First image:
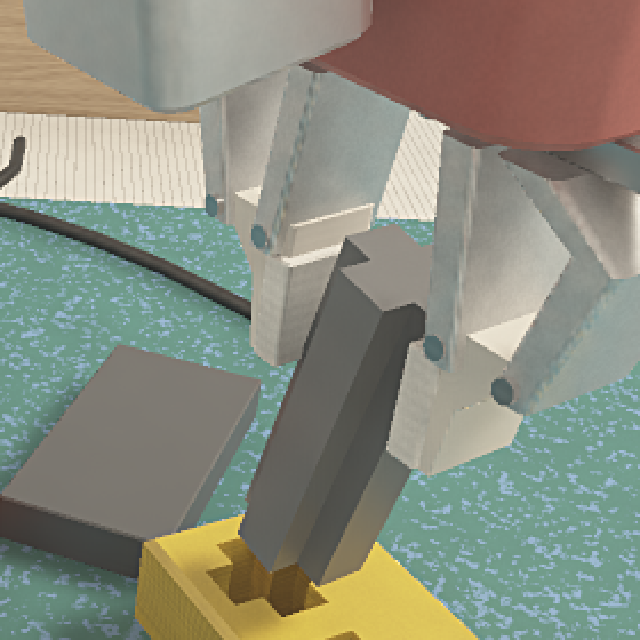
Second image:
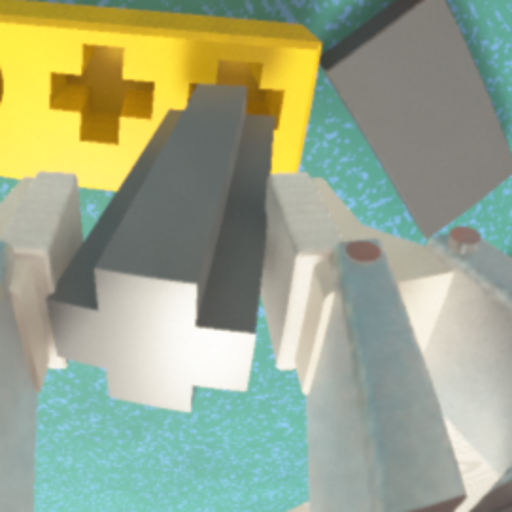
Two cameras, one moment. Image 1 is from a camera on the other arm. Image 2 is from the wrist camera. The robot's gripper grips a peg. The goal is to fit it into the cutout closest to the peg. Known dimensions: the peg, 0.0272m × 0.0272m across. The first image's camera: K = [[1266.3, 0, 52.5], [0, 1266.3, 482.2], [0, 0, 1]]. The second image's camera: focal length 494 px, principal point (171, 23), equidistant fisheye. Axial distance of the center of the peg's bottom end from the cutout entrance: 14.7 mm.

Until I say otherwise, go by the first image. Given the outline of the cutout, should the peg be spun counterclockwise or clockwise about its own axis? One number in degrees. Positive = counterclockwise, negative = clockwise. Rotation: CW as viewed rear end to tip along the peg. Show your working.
Across its tip, its midline runs from (266, 491) to (339, 578)
Matched to the cutout, that would run from (270, 490) to (335, 580)
So it's rolled about 5° counterclockwise
So: -5
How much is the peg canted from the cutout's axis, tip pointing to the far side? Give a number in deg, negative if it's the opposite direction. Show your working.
If it were straight, the peg would be seen about 53° from end-on
It's seen about 44° from end-on
Its rear end leans 53 - 44 = 9° to the near side, so its tip points to the far side
So: +9
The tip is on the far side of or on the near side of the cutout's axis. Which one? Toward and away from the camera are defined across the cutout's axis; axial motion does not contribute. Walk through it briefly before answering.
The first image: tip at (301, 534), cutout at (270, 572)
The second image: tip at (220, 134), cutout at (235, 107)
Let g be the gap along the axis, d the offset away from the first image's camera, and s the offset to the right in the first image
s ≈ 5.0 mm
In the first image it looks 9.8 mm out along the axis: 0.78 g + 0.63 d - 0.01 s = 9.8
In the second image it looks 5.7 mm out along the axis: 0.39 g + 0.83 d + 0.39 s = 5.7
Solving: g = 14.5 mm, d = -2.3 mm
So: near side
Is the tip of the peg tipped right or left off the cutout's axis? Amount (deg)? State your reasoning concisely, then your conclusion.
Tip at (301, 534)
50 mm back along its center line: (375, 368)
If it were straight, that would be at (344, 337)
The difference has a component of 36.8 px right
At about 5.24 px/mm, that's 36.8 / 5.24 = 7.0 mm
Its rear end leans asin(7.0 / 50) = 8° that way, so its tip points left
So: left, 8°
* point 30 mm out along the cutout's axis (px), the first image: (292, 467)
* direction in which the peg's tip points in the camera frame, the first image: [-0.14, 0.67, 0.73]
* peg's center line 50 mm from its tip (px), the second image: (182, 251)
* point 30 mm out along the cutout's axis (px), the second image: (249, 156)
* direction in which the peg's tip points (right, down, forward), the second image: [0.22, -0.19, 0.96]
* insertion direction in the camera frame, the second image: [0.01, -0.21, 0.98]
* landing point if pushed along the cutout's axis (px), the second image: (216, 112)
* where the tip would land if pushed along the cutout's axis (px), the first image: (290, 584)
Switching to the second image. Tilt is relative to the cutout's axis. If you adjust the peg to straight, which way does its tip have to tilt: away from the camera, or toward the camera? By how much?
Toward the camera, 4 degrees
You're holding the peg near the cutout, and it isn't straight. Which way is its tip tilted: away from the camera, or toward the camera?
away
